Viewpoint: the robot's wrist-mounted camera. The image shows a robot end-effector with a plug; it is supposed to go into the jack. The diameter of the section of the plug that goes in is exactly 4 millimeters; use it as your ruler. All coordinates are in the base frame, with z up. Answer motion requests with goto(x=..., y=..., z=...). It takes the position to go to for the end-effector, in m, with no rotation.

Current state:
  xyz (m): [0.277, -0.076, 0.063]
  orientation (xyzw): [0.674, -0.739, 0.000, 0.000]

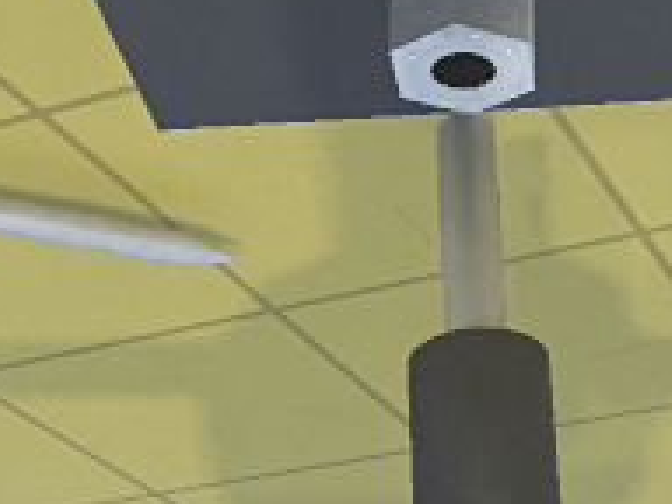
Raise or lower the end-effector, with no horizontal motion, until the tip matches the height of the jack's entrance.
goto(x=0.277, y=-0.076, z=0.059)
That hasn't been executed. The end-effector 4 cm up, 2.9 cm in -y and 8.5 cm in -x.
goto(x=0.192, y=-0.105, z=0.103)
